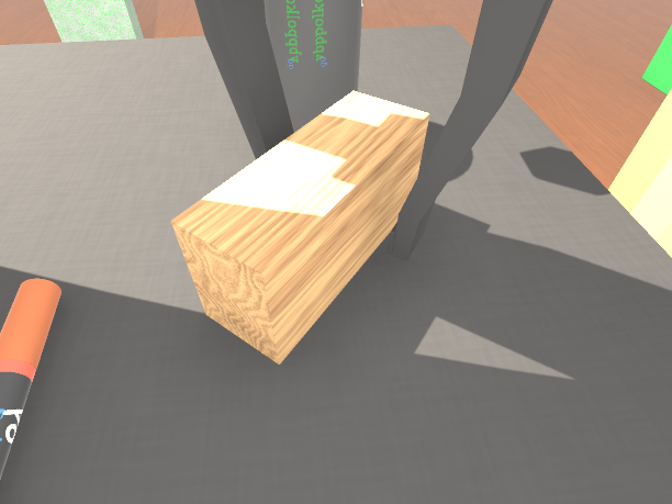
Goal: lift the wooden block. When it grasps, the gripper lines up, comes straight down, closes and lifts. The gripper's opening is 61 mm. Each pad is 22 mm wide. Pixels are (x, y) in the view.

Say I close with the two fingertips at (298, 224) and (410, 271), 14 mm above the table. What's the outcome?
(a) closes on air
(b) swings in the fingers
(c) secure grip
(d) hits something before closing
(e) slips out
d
